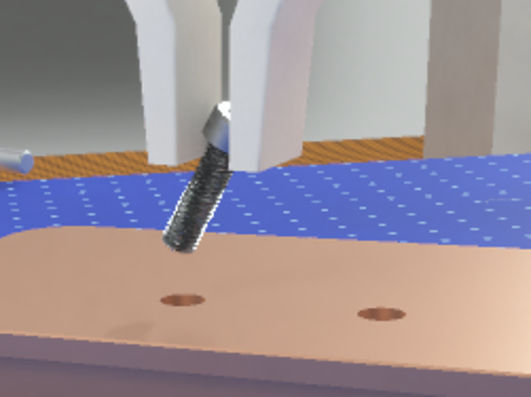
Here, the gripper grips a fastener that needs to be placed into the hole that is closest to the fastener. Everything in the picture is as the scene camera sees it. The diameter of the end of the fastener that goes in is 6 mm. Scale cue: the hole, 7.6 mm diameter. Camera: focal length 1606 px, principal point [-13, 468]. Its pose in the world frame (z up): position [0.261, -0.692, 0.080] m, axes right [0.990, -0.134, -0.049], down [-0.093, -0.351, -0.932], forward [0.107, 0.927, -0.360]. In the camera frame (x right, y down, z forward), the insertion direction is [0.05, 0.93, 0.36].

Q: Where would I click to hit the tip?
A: [177, 245]

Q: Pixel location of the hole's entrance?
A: [182, 300]

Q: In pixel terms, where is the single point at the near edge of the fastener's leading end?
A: [175, 252]

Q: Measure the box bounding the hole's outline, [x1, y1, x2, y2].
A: [160, 294, 205, 306]

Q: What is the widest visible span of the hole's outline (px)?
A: 46 px

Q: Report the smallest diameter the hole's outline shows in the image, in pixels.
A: 12 px

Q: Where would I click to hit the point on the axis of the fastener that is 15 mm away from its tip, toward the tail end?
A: [215, 168]

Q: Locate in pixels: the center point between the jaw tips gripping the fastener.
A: [224, 159]

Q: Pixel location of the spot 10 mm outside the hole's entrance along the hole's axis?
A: [182, 241]

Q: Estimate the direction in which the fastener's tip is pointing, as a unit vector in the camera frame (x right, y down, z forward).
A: [-0.35, 0.75, 0.56]

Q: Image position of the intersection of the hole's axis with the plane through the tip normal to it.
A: [182, 246]

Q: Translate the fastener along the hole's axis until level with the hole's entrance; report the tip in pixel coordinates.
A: [177, 298]

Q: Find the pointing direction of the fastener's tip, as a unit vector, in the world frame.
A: [-0.36, 0.31, -0.88]

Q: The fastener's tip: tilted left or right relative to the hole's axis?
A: left

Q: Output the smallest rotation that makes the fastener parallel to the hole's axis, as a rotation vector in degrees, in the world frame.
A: [-18, -21, 0]

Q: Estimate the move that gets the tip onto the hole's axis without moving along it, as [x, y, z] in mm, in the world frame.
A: [0.7, -1.0, 0.0]

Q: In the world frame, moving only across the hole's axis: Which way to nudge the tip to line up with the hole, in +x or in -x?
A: +x

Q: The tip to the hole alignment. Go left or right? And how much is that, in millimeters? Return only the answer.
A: right, 0.9 mm

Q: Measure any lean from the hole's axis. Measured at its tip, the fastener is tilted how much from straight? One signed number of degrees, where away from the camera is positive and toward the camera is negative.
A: +13°

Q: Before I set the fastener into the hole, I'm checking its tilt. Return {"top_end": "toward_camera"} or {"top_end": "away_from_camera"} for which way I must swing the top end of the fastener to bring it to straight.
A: {"top_end": "away_from_camera"}

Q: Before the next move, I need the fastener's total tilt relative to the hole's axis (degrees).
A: 28 degrees
